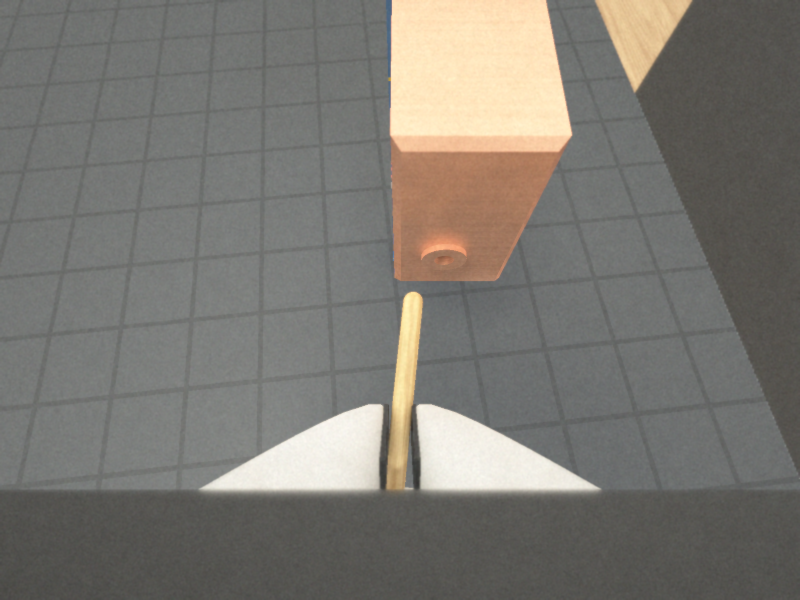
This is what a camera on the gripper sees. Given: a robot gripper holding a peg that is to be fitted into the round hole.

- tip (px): [414, 292]
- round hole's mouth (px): [444, 260]
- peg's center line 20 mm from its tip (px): [405, 375]
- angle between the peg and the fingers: 69 degrees
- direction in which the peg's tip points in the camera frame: [0.11, -0.97, 0.20]
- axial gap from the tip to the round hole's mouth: 12.3 mm
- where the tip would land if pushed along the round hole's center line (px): [413, 247]

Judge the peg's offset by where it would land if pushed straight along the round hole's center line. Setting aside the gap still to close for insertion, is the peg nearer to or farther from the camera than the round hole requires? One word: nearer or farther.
nearer

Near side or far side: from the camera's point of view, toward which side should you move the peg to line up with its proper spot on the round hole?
Far side

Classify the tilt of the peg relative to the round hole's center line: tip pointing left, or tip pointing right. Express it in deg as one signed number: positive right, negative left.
7

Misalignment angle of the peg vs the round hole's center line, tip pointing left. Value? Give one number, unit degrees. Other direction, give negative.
-7

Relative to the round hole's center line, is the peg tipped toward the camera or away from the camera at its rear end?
away

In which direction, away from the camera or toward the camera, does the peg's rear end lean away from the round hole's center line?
away
